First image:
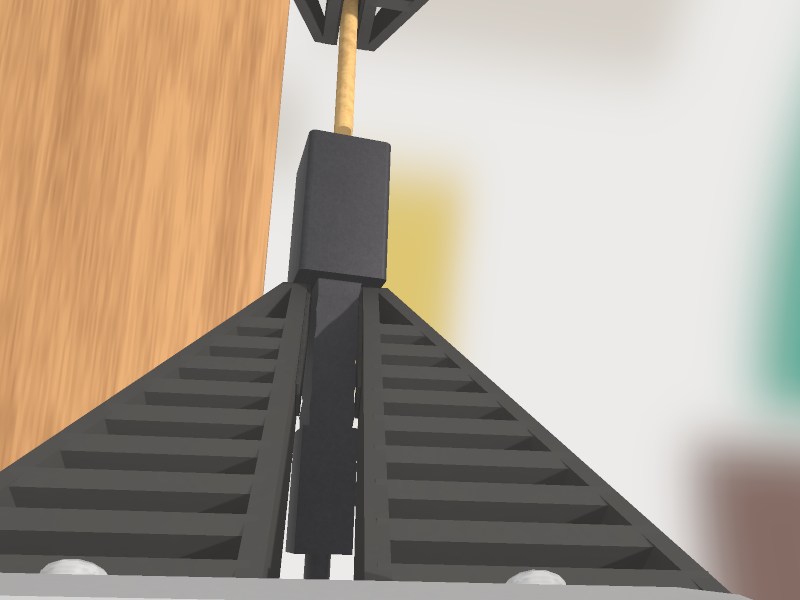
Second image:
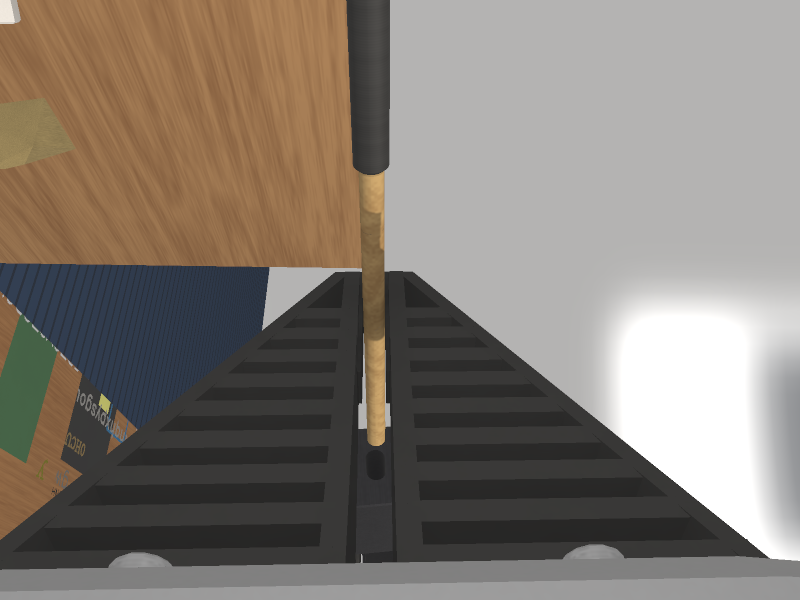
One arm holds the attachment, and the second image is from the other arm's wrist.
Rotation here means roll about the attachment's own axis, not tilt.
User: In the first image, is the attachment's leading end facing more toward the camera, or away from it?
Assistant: Away

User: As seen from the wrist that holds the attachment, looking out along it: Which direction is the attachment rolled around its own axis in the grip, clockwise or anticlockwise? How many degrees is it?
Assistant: Clockwise, 11 degrees
